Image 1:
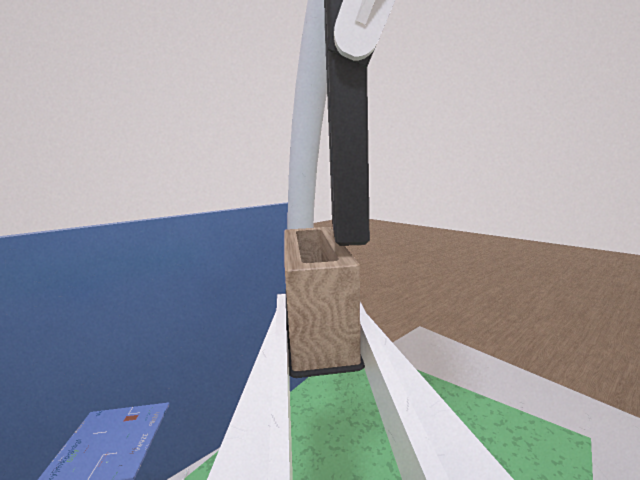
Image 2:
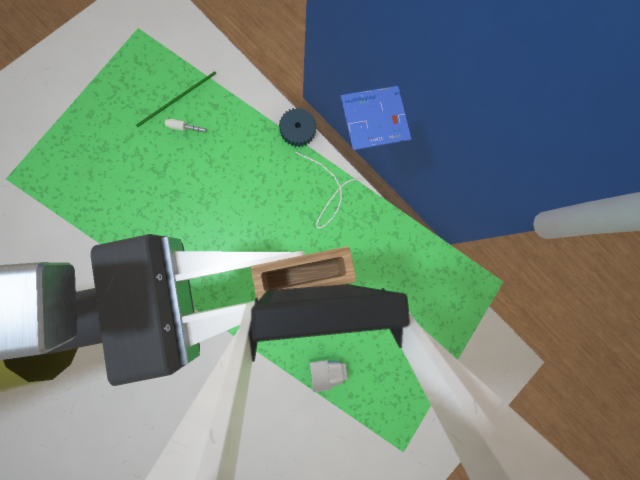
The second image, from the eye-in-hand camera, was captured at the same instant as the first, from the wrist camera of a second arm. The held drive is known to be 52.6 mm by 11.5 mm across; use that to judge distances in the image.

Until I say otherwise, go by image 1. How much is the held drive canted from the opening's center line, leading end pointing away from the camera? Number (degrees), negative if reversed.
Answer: -3

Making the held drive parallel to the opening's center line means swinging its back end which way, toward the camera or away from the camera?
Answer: toward

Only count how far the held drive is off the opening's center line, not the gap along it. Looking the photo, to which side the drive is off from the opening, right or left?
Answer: Right

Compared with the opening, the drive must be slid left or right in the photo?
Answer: Left

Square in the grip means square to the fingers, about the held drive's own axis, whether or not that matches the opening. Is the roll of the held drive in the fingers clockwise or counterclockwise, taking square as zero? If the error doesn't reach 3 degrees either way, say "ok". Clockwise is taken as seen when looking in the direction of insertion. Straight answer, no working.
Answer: ok

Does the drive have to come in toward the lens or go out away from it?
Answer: in

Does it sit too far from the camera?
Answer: Yes.

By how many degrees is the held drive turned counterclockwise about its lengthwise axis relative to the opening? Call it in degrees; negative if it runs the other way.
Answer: -8

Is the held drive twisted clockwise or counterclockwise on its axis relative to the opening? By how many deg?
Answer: 8 degrees clockwise

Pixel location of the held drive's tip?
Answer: [347, 233]

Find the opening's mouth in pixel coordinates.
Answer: [313, 242]

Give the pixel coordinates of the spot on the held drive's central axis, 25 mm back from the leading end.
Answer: [345, 170]

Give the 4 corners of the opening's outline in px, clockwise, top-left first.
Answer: [295, 230], [320, 229], [340, 260], [301, 263]

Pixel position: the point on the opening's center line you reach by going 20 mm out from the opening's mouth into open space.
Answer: [310, 193]

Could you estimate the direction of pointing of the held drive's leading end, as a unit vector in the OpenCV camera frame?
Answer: [0.04, 0.98, 0.18]

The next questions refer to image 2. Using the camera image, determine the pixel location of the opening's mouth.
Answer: [304, 273]

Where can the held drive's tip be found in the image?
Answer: [308, 296]

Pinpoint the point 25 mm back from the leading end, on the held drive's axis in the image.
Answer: [312, 299]

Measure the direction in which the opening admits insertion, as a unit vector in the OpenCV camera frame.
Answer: [-0.08, 0.10, 0.99]

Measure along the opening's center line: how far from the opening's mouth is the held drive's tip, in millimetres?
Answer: 3.0 mm

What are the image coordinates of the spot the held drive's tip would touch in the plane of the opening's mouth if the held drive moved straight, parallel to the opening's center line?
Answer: [308, 295]

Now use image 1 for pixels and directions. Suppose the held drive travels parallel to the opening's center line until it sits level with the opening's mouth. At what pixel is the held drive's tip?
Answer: [347, 240]

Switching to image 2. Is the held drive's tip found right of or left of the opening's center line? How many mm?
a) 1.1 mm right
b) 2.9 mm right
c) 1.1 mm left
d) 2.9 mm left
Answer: b

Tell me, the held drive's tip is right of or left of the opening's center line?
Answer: right
